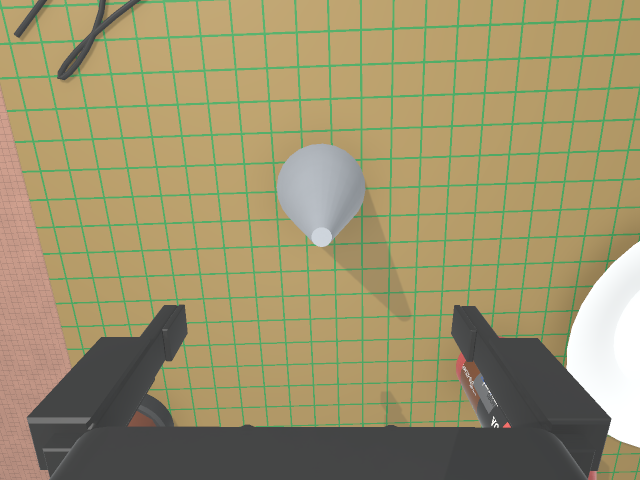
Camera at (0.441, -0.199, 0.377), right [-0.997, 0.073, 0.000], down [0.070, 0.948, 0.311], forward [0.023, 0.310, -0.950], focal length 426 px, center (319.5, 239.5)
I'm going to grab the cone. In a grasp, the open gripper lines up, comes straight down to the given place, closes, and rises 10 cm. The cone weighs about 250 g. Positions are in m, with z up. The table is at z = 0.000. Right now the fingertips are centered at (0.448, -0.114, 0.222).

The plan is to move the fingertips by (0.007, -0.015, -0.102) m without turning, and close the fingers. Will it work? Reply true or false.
true

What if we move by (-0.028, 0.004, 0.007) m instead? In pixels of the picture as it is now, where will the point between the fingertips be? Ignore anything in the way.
(392, 332)

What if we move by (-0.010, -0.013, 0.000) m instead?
(341, 288)

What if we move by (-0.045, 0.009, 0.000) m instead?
(431, 330)

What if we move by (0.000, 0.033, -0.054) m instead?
(324, 324)

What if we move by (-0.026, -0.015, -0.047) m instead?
(369, 243)

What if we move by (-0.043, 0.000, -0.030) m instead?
(410, 281)

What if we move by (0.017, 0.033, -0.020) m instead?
(289, 363)

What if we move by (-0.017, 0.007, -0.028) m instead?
(355, 300)
